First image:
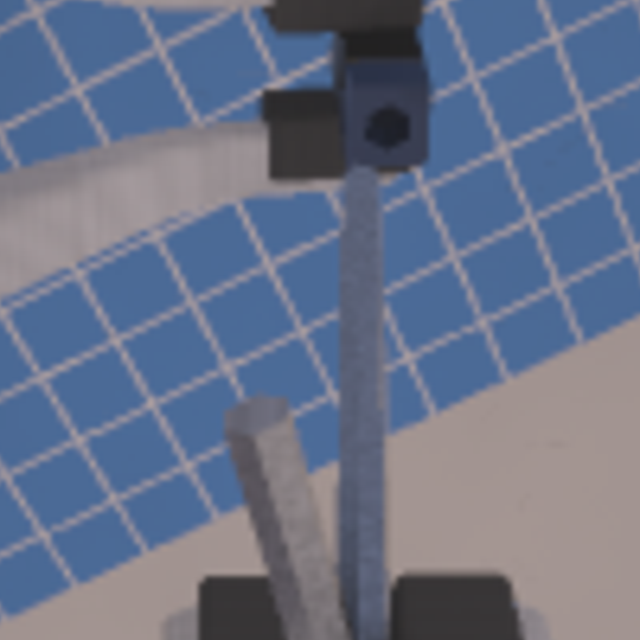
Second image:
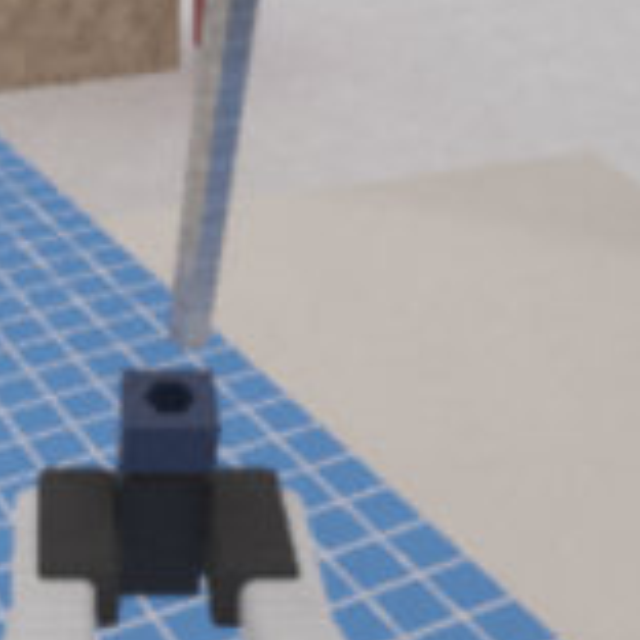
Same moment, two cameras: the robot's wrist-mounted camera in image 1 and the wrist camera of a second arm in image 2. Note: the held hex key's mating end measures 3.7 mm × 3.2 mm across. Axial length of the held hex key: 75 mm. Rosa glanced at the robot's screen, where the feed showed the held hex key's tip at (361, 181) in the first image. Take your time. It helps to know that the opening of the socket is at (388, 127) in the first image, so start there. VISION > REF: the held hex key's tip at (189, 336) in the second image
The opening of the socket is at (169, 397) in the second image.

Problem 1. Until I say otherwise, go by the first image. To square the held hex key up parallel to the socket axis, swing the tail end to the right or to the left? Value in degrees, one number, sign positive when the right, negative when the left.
4

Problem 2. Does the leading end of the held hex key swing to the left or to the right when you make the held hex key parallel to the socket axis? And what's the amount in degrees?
left, 4 deg

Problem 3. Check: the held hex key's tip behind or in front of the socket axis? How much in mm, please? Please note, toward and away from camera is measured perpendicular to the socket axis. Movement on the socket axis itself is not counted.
0.0 mm

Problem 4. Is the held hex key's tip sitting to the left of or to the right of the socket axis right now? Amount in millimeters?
left, 3.2 mm

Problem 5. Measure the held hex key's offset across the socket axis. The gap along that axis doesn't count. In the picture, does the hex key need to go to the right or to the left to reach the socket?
It needs to go to the right.

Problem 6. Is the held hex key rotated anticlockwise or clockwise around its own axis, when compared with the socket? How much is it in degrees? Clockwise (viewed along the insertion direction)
Unclear from this view: probably between 7 deg anticlockwise and 38 deg anticlockwise. I'd look again from closer, or from another side.
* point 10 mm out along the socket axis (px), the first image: (398, 177)
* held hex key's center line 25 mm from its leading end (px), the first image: (362, 333)
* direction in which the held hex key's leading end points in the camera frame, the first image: [0.07, -0.57, 0.82]
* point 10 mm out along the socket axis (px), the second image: (177, 305)
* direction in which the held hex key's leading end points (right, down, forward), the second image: [0.00, 0.68, 0.74]
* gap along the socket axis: 9.4 mm
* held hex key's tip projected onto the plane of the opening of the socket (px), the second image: (180, 422)
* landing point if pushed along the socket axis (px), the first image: (353, 135)

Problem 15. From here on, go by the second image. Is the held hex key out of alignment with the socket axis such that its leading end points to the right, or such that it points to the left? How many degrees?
left, 1 deg

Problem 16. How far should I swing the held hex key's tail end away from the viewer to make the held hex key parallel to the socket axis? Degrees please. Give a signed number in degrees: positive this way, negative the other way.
4

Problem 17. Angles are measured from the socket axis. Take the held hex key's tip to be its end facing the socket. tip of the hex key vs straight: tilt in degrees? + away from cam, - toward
+4°

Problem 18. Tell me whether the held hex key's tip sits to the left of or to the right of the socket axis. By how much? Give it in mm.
right, 1.1 mm

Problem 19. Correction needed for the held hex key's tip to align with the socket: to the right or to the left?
left
